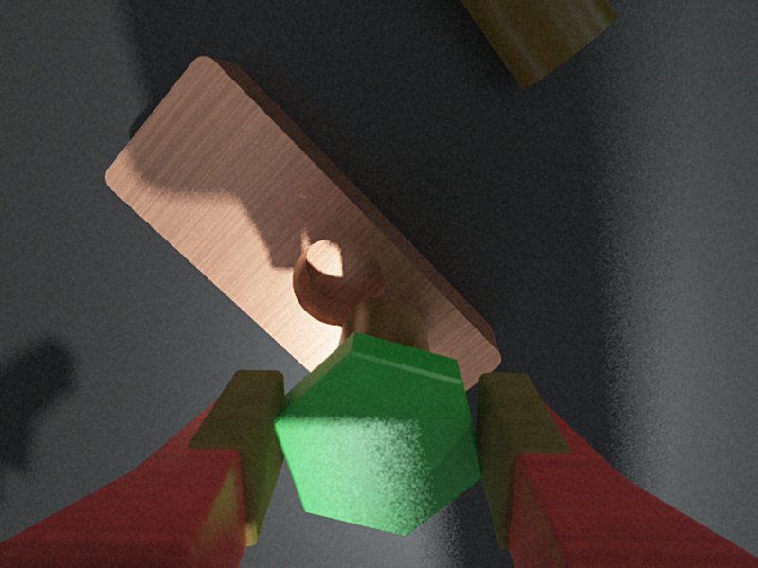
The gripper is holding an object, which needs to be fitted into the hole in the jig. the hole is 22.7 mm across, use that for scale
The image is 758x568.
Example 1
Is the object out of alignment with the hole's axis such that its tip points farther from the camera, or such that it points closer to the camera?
farther

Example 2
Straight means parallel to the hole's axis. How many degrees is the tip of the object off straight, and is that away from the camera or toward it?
3°, away from the camera

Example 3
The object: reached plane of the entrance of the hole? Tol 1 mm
yes

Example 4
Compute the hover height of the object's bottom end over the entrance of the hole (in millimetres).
0.9

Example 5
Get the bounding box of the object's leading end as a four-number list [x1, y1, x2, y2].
[341, 296, 427, 375]

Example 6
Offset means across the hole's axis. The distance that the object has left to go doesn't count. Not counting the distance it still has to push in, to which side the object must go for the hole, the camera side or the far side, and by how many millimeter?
To the camera side, 9.7 mm.

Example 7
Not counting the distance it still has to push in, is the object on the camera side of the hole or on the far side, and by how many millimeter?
On the far side, 9.7 mm.

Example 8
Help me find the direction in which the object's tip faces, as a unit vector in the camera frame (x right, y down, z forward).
[0.02, -0.29, 0.96]

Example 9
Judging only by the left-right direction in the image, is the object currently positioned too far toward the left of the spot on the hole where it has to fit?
No

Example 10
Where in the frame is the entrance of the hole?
[337, 283]

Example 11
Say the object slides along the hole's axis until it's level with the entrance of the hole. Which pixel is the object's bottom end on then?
[384, 335]

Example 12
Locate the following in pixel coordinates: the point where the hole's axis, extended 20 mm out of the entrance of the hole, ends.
[322, 315]

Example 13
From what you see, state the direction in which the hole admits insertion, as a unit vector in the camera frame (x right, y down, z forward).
[0.08, -0.32, 0.94]

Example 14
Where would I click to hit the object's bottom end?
[384, 337]

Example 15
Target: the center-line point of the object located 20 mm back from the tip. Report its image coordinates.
[382, 374]

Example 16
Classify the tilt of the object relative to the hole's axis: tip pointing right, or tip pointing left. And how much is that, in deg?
2° left

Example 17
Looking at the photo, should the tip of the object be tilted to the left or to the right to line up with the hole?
To the right.

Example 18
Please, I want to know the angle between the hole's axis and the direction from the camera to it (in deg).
21
